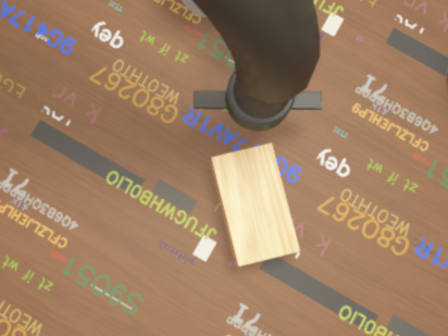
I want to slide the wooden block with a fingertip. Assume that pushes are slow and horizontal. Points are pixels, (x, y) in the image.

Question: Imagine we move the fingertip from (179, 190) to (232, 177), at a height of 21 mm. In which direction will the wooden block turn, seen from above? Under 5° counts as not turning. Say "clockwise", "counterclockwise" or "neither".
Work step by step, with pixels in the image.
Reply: In the image, it goes mostly right.
The center of mass is at (252, 205).
The push's line passes above the center of mass.
Pushing right, above the center of mass, turns it clockwise.
Answer: clockwise
